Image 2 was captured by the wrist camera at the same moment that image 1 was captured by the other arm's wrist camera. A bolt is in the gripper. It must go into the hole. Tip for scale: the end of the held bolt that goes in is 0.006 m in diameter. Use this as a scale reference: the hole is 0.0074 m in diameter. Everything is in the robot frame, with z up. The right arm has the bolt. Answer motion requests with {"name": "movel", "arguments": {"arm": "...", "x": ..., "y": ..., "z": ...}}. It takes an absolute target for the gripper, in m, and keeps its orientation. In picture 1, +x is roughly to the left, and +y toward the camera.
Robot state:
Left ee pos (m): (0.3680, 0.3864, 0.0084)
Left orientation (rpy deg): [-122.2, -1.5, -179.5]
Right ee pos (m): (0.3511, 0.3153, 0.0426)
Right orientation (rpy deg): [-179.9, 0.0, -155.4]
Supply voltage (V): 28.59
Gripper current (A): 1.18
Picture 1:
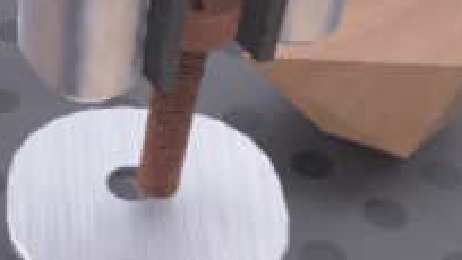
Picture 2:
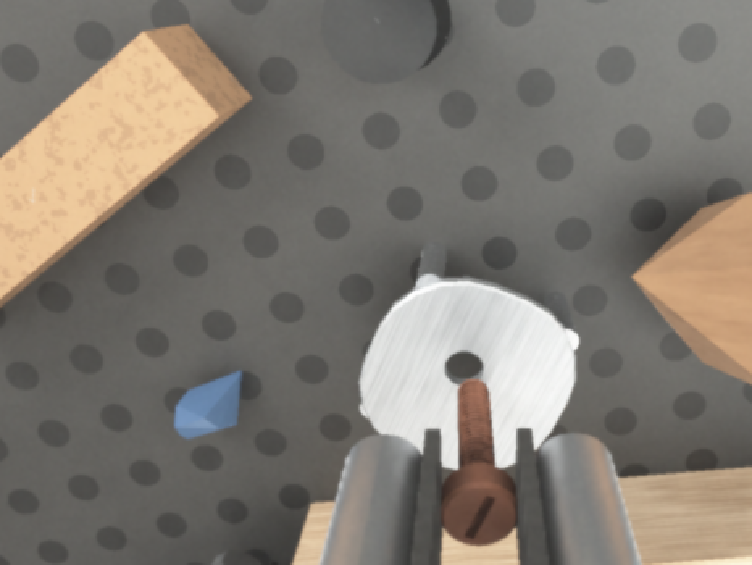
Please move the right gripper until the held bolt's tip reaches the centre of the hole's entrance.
{"name": "movel", "arguments": {"arm": "right", "x": 0.3541, "y": 0.3127, "z": 0.0406}}
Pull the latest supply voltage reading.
28.59 V
